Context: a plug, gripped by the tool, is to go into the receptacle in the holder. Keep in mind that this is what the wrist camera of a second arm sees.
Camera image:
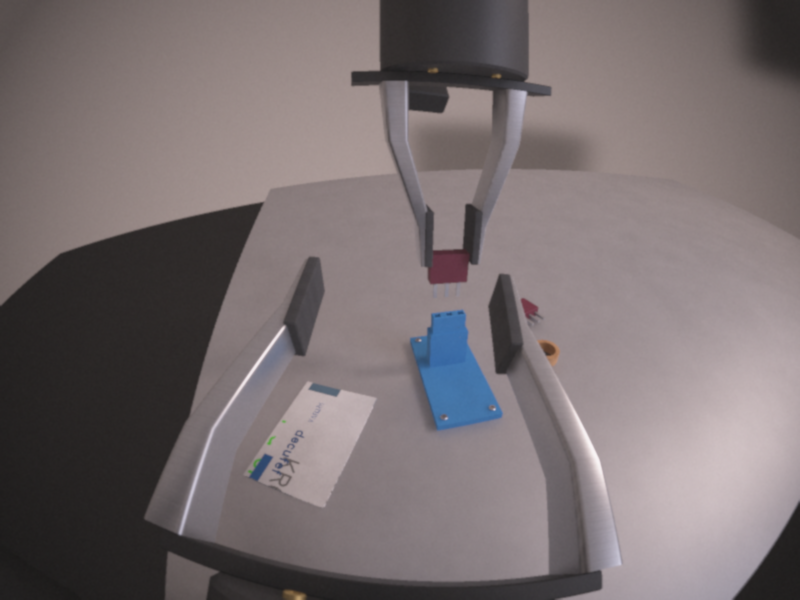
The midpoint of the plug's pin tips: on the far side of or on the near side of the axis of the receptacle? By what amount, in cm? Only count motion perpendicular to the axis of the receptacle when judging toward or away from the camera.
0.9 cm to the far side

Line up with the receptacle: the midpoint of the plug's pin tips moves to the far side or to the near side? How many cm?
0.9 cm to the near side

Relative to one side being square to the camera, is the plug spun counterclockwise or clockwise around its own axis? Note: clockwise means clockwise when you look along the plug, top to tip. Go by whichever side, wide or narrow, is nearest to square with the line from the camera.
counterclockwise

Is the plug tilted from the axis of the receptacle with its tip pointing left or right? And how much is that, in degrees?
1° left

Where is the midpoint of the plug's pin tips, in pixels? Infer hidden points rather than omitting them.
(446, 296)

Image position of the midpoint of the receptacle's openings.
(448, 313)

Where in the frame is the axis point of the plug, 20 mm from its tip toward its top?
(447, 269)

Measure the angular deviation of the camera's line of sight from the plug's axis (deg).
61

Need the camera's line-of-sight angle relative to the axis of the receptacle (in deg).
56

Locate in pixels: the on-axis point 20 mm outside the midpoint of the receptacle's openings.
(450, 287)

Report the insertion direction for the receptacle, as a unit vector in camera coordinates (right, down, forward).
[0.03, 0.85, 0.52]

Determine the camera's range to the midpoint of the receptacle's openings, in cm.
23.0 cm

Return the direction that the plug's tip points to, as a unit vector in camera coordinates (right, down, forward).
[0.01, 0.87, 0.49]

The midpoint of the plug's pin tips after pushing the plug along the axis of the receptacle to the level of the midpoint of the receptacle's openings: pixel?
(445, 306)
